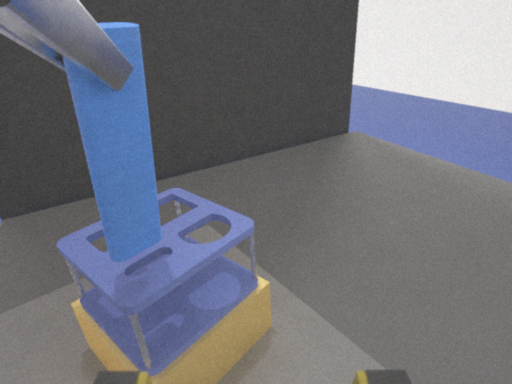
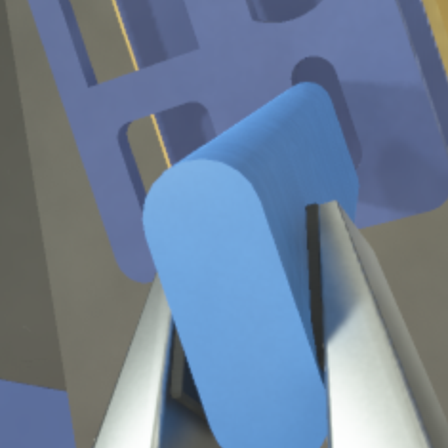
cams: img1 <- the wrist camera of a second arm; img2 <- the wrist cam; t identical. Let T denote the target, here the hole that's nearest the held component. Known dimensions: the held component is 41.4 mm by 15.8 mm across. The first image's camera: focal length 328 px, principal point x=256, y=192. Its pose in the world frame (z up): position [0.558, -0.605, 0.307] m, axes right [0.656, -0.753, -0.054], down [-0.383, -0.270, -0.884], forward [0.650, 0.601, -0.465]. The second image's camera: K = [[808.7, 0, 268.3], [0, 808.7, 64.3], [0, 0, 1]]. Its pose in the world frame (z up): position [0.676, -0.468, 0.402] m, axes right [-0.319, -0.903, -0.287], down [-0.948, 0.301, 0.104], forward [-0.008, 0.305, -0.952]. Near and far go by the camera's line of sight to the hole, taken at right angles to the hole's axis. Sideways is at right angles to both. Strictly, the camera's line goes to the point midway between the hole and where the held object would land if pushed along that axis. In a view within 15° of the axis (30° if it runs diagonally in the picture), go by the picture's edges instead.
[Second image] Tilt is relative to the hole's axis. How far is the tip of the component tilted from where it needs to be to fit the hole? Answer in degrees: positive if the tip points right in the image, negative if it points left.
-9°

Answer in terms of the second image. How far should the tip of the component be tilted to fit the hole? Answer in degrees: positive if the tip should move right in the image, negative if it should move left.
+9°

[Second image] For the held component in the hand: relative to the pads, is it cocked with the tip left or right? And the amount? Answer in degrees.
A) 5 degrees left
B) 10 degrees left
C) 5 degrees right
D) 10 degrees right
B

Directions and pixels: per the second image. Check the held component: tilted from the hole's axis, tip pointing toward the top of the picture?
No

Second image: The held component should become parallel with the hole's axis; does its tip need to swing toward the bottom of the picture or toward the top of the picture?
Up

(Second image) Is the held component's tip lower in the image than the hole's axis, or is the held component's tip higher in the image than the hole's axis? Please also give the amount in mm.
6.2 mm lower

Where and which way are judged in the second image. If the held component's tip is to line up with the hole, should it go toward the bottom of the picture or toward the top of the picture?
Up

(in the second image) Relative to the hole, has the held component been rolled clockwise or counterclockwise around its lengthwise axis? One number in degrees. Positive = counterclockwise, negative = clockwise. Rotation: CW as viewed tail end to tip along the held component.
0
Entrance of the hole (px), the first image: x=149, y=260
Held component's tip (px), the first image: x=136, y=245
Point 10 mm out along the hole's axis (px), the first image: x=146, y=250
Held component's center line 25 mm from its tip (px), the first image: x=132, y=220
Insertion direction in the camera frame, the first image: [0.05, 0.88, 0.46]
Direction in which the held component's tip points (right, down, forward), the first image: [-0.08, 0.83, 0.55]
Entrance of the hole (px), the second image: x=326, y=116
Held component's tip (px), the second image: x=320, y=146
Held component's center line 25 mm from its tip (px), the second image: x=313, y=158
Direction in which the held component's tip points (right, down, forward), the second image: [0.13, -0.04, 0.99]
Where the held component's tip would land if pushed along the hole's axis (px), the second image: x=333, y=134
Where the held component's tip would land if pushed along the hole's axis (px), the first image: x=142, y=265

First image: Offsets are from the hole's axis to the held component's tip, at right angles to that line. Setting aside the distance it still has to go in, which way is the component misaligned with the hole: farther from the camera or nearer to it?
Nearer

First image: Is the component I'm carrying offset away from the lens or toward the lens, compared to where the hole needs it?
It's offset toward the lens.
